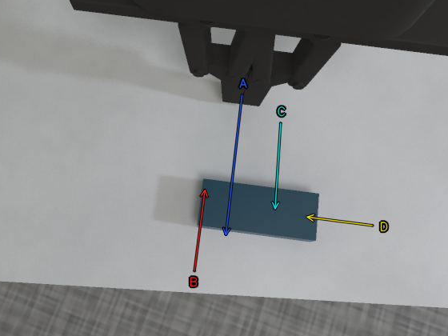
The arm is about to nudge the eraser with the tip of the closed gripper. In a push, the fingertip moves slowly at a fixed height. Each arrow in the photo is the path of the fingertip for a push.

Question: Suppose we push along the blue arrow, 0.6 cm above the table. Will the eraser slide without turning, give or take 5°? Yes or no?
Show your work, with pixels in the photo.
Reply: The push goes from [242, 94] to [225, 234].
In the photo, it goes mostly down.
The center of mass is at [257, 210].
The push's line passes left of the center of mass.
Pushing down, left of the center of mass, turns it counterclockwise.
Answer: No
